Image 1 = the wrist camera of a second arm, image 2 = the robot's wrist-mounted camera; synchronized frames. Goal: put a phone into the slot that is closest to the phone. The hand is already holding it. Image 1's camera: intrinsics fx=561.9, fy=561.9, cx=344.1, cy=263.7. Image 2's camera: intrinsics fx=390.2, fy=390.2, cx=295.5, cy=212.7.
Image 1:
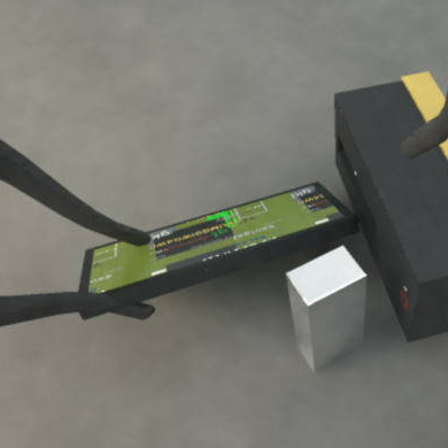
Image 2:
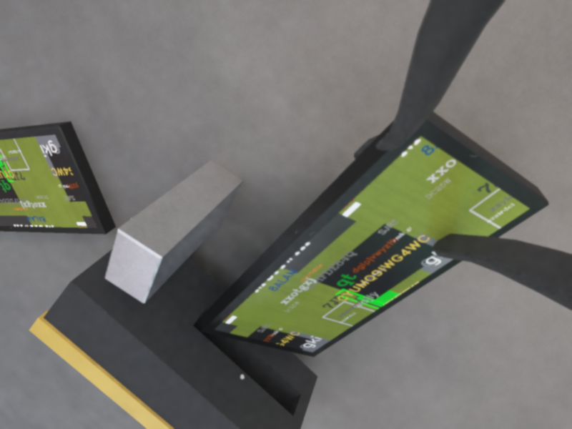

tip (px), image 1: (337,204)
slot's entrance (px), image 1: (355,185)
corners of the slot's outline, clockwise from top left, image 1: (337,134), (376,224), (375,241), (338,151)
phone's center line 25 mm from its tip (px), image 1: (291,218)
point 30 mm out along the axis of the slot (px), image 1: (299,197)
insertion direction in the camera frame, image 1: [0.96, -0.23, 0.16]
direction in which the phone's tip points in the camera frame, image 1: [0.93, -0.31, 0.21]
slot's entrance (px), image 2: (249,361)
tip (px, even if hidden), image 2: (260,337)
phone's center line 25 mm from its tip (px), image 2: (290,314)
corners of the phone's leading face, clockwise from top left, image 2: (203,317), (310,343), (311,356), (201,331)
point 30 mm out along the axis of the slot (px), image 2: (289,339)
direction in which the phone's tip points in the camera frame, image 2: [-0.58, 0.60, 0.56]
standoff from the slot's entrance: 11.1 mm
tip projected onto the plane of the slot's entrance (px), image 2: (247,345)
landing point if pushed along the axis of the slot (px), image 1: (358,199)
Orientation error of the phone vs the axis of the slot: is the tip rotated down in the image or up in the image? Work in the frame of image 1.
up
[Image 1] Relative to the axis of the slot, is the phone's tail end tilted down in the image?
yes
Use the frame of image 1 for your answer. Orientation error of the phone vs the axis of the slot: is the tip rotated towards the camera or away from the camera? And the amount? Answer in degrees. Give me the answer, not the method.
3 degrees away
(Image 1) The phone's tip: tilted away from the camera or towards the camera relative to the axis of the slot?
away
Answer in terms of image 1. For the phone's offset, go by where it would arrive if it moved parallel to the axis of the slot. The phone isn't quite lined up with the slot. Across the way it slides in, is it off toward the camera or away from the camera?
away
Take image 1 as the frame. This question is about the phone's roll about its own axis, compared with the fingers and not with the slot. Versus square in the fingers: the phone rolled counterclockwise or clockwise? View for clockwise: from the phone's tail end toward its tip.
counterclockwise
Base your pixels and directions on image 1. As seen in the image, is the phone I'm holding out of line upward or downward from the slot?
downward
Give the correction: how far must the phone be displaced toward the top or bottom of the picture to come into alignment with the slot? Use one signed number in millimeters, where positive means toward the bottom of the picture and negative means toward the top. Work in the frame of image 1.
-7.6 mm
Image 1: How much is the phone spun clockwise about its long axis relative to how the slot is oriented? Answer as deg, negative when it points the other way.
-28
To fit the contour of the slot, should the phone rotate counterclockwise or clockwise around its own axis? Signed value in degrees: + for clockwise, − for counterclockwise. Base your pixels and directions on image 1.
28
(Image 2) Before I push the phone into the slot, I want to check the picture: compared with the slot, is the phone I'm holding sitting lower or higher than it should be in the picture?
higher
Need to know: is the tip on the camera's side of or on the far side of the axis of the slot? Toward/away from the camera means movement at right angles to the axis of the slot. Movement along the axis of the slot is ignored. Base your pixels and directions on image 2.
far side
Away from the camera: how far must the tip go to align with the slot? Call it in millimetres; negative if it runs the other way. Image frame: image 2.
-2.9
